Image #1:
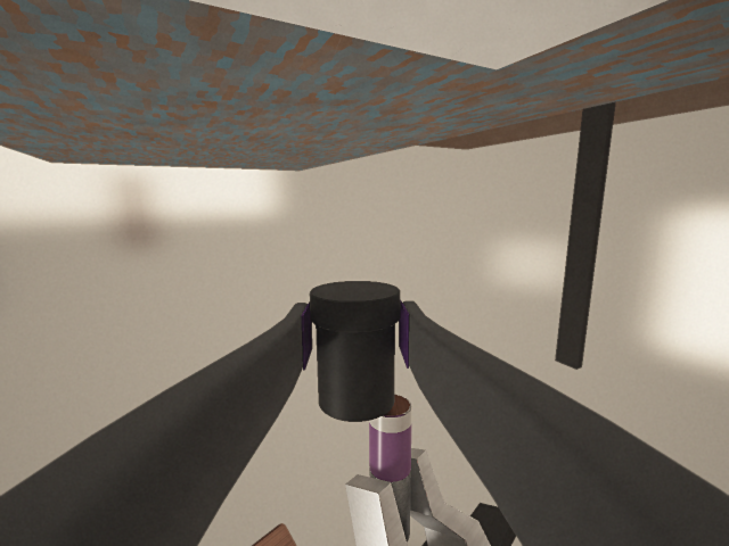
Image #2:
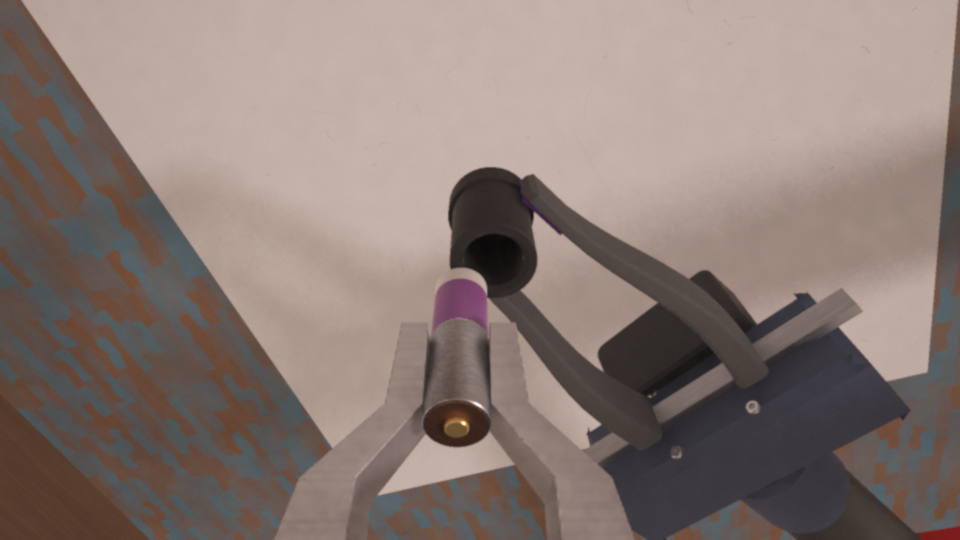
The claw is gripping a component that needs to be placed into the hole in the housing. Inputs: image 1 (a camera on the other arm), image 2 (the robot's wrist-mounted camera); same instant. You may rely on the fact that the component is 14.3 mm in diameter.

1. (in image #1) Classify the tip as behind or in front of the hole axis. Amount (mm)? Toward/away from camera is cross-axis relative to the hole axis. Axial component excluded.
2 mm behind
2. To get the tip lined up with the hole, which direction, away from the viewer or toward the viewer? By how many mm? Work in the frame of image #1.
2 mm toward
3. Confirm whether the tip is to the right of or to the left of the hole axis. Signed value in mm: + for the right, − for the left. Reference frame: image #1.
11
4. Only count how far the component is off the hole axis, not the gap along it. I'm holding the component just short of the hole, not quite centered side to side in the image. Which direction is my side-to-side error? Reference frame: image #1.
Rightward.
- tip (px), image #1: (390, 404)
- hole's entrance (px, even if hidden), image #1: (356, 400)
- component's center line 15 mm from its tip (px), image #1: (390, 444)
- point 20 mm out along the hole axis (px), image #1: (357, 455)
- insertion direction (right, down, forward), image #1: [-0.01, -0.98, -0.18]
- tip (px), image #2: (461, 288)
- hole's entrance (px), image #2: (493, 263)
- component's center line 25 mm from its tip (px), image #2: (459, 346)
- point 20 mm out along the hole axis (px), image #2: (496, 305)
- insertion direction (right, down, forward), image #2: [-0.01, -0.53, 0.85]
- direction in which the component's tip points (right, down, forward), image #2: [-0.01, -0.53, 0.85]
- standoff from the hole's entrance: 3 mm
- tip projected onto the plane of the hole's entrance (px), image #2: (461, 283)
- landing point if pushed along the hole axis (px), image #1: (390, 396)
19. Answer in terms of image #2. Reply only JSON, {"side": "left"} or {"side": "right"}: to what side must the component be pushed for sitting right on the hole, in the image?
{"side": "right"}
